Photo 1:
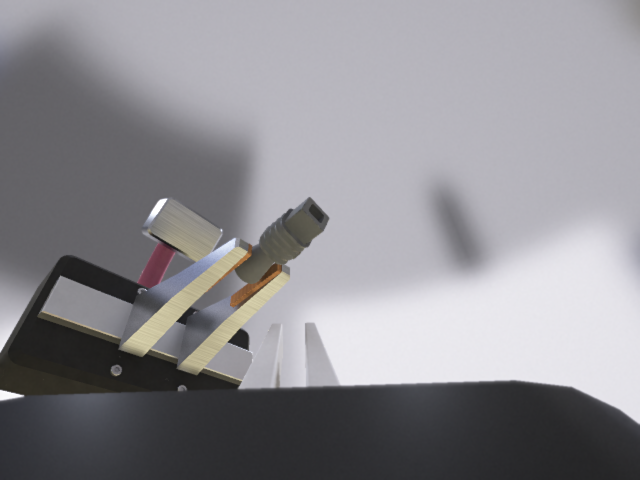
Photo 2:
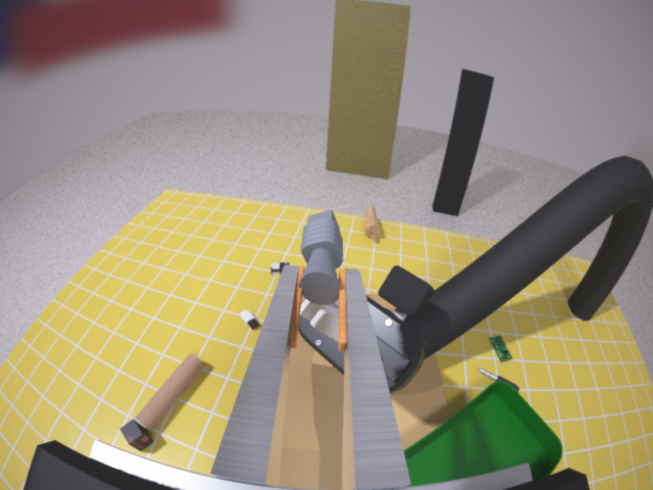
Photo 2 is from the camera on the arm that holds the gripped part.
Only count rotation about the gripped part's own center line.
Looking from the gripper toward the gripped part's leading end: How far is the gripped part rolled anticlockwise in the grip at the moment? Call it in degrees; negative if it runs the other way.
22.5
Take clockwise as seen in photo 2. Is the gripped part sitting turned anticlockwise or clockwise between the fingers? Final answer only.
Anticlockwise
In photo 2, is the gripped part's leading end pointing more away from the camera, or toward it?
Away
